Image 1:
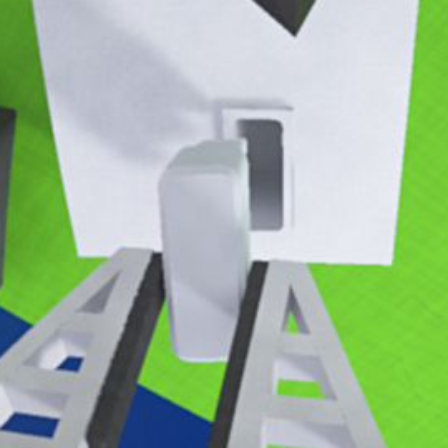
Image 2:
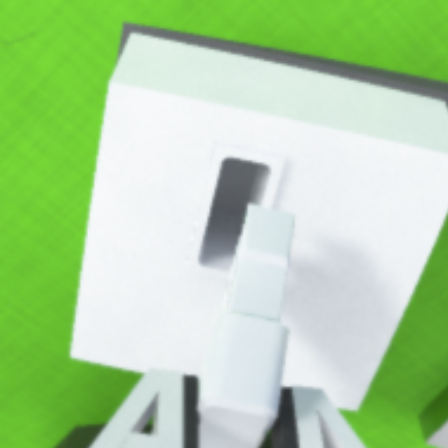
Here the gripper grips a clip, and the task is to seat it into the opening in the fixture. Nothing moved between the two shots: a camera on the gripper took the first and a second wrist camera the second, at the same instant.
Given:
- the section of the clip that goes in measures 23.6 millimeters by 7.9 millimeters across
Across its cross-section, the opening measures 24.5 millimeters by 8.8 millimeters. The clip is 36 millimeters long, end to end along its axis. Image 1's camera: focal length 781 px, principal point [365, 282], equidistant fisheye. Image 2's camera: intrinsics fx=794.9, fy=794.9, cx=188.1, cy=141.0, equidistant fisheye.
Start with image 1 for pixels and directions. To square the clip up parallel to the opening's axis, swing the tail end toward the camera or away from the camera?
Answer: away

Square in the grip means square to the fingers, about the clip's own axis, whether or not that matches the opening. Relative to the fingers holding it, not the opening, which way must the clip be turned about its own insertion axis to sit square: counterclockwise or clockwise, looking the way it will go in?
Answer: Clockwise

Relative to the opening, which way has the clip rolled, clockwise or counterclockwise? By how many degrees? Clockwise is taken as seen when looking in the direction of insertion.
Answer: counterclockwise, 1.8°

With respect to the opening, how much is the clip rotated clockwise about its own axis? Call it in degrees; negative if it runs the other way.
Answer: -1.8

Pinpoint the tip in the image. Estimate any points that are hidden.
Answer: [225, 198]

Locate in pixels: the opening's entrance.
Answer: [259, 177]

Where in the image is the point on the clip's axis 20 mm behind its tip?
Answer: [215, 232]

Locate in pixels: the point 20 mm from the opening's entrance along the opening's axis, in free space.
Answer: [248, 246]

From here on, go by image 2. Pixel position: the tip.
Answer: [261, 244]

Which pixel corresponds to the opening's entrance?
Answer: [232, 217]

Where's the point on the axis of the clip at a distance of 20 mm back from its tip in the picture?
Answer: [243, 345]

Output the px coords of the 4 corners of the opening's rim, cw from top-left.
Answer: [223, 154], [273, 165], [241, 274], [196, 265]

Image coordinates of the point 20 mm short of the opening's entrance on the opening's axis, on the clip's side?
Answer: [227, 287]

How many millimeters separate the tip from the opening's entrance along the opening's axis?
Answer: 7 mm

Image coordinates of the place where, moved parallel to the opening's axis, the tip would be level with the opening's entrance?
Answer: [261, 222]

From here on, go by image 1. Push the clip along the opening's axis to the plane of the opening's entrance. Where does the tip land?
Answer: [230, 178]
